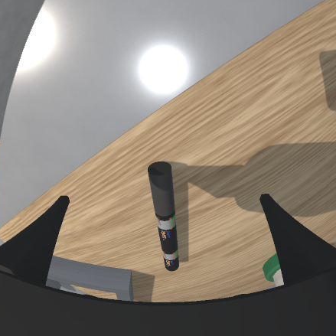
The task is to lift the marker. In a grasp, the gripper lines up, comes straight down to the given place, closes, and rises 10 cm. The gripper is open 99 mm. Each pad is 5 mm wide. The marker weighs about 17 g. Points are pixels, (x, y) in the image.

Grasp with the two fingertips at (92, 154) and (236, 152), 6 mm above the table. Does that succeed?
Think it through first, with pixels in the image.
Way in: clear.
Between the pads: nothing. They close 6 mm to the side of it.
Answer: No
